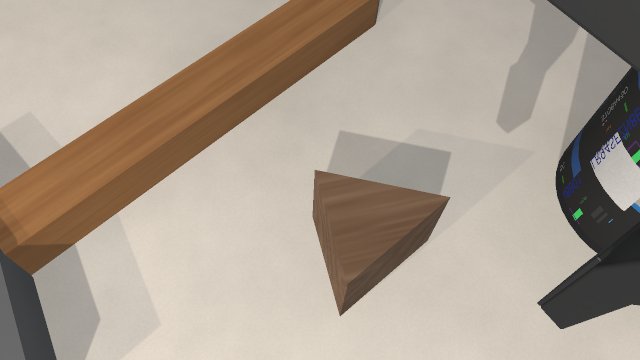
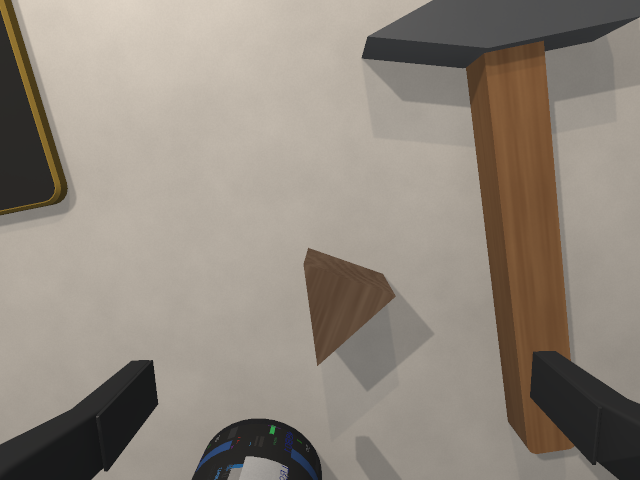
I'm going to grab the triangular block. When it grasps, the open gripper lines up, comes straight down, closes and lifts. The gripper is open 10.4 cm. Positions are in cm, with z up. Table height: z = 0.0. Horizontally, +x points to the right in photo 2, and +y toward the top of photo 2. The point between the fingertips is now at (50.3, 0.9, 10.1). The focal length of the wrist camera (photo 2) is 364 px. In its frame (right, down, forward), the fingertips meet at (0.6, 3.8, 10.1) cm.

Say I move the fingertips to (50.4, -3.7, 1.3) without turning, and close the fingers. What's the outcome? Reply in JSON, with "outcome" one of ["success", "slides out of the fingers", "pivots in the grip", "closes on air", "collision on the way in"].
{"outcome": "closes on air"}

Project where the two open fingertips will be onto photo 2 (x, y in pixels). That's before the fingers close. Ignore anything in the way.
(239, 370) and (433, 365)

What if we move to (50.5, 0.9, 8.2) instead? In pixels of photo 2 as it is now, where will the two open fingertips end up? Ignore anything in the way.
(189, 350) and (506, 343)
